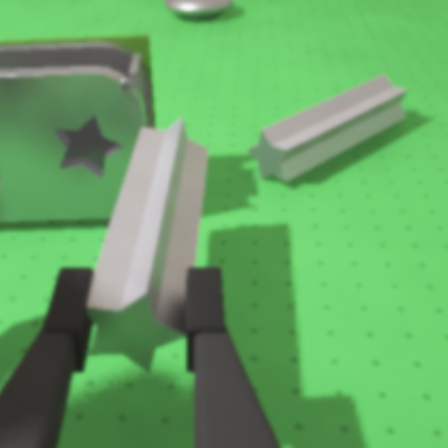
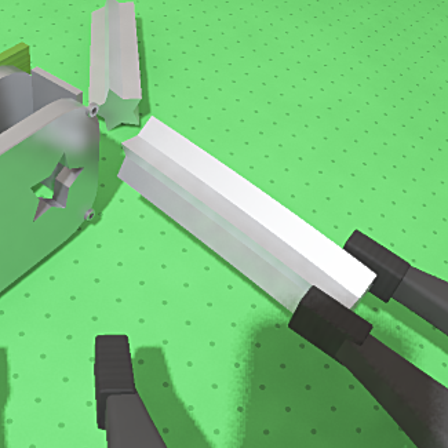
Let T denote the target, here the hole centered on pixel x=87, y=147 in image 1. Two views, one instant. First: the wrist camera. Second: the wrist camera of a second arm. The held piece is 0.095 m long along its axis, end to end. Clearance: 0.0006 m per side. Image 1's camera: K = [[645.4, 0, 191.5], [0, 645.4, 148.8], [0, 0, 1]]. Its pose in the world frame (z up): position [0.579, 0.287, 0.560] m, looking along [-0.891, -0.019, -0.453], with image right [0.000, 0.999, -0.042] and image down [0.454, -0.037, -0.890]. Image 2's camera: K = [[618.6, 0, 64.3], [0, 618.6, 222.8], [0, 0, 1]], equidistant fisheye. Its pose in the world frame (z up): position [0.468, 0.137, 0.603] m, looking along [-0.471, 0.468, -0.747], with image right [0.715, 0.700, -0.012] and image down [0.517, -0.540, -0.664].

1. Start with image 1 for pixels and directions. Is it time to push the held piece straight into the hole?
No. Tilt the held piece's tail end 4° to the right, pivoting on its leading end. Roll it 2° anticlockwise, as seen from its tail end. Move the held piece 31.0 mm to the left and 12.3 mm away from the viewer. Then guide it straight in.
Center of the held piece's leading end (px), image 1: (171, 147)
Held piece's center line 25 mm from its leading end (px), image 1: (164, 182)
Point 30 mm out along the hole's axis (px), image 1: (74, 187)
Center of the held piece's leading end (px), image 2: (139, 147)
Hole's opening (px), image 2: (56, 187)
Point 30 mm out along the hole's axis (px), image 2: (121, 232)
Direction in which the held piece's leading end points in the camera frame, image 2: [-0.66, -0.57, 0.49]
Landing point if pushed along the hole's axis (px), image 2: (118, 135)
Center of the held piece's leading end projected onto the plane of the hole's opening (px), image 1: (172, 135)
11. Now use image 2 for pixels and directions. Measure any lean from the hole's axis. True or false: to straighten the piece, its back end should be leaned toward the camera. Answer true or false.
false
